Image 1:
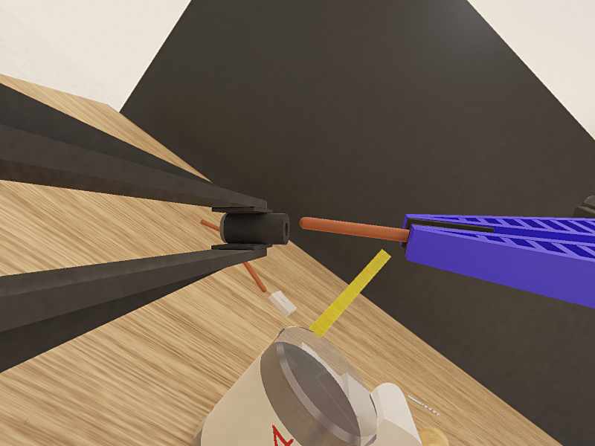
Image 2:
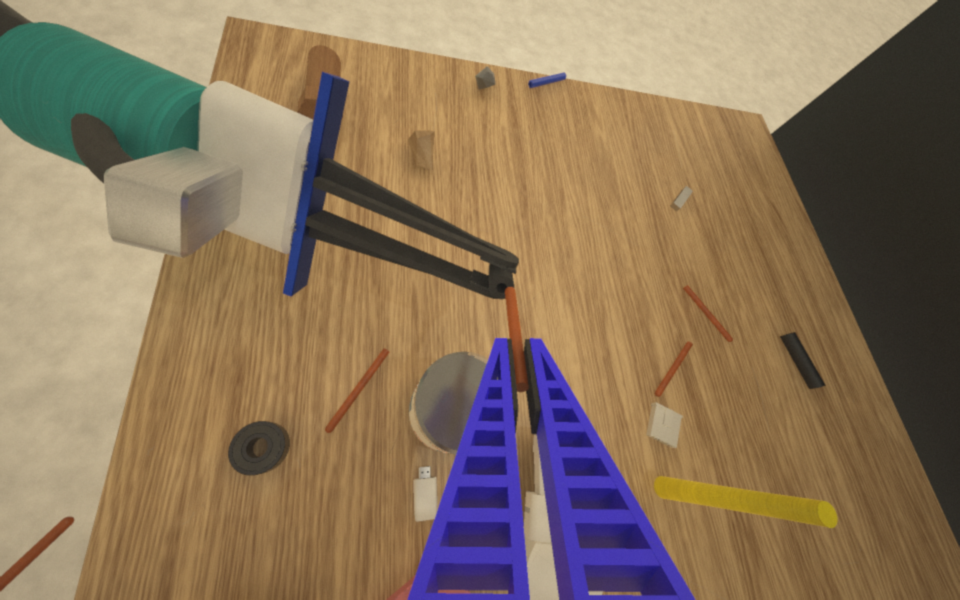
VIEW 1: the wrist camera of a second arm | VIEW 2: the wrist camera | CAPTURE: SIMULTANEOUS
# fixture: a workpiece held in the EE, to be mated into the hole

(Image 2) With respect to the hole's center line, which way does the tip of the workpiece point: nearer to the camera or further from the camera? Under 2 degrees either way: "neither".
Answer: nearer
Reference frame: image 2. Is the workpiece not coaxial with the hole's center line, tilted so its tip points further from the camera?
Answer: no
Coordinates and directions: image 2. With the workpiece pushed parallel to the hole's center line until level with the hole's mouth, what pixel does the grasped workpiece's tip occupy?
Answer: (509, 284)
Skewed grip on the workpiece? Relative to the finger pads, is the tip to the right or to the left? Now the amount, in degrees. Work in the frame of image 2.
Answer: 0 degrees
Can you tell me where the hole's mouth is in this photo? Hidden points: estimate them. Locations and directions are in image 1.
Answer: (286, 229)
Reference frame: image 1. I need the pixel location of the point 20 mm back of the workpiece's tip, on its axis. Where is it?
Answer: (344, 227)
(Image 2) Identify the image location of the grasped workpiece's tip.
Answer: (509, 289)
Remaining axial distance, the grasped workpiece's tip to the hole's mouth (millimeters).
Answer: 5 mm
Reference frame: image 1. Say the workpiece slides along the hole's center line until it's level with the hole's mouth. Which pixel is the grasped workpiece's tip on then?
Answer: (288, 222)
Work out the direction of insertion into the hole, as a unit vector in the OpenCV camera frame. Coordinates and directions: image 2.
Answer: [0.02, -0.46, 0.89]
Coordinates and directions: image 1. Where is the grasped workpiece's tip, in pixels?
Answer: (299, 222)
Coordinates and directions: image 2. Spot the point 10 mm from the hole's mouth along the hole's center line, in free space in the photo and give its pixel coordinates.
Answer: (502, 296)
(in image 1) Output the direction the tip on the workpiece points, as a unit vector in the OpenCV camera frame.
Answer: [-0.98, -0.13, 0.12]
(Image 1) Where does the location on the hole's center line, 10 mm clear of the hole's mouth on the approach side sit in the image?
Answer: (309, 229)
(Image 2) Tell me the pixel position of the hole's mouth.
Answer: (501, 287)
